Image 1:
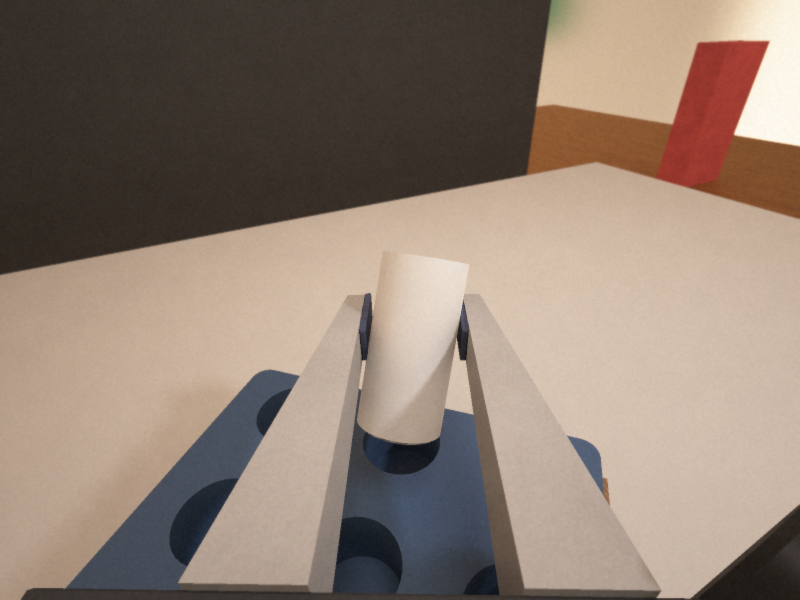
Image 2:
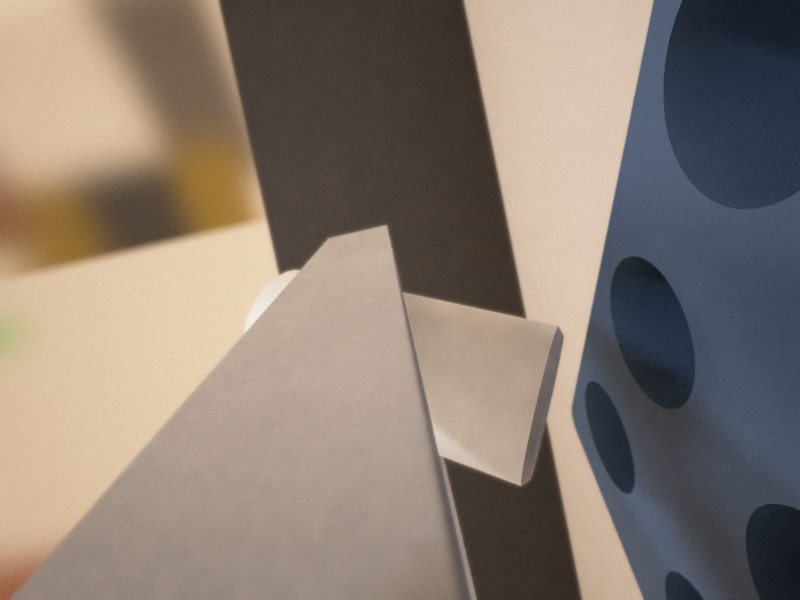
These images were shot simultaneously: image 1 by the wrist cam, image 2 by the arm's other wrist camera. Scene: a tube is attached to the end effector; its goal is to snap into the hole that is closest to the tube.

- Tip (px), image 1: (398, 427)
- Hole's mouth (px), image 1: (401, 440)
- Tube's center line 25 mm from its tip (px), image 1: (411, 346)
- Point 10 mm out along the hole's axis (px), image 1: (400, 420)
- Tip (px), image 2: (547, 405)
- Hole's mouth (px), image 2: (645, 331)
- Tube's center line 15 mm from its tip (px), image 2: (456, 379)
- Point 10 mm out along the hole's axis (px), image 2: (588, 342)
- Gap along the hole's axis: 21.5 mm
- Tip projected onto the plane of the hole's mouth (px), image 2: (690, 380)
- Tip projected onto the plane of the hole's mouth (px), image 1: (399, 472)

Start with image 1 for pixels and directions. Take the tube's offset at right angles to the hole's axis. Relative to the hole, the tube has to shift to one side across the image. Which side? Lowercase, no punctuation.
right

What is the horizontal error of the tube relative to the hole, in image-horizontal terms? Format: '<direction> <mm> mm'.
left 0.8 mm

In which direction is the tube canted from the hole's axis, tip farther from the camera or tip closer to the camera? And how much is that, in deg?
28° closer

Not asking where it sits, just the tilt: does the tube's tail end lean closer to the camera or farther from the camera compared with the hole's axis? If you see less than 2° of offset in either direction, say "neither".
Farther

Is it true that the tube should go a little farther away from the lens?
Yes

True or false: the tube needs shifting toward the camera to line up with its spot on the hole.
False

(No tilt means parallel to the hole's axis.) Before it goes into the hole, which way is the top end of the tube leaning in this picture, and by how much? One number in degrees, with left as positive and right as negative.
-11°
